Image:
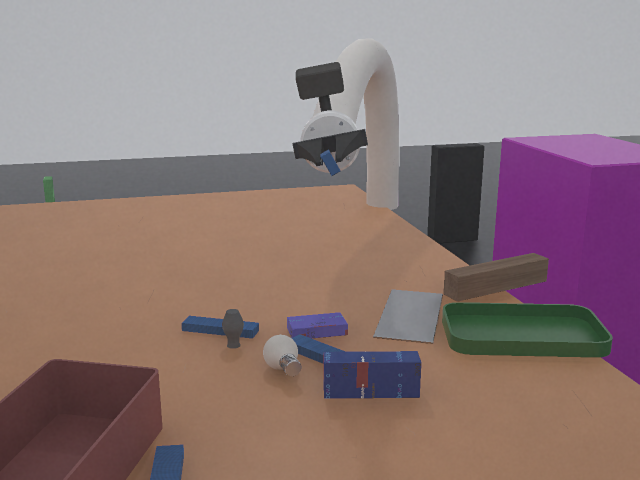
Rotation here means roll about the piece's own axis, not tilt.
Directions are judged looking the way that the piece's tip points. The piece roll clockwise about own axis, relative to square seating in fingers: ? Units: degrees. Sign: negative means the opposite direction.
19

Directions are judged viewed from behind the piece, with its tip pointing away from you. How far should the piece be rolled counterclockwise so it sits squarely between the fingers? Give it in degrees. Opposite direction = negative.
19
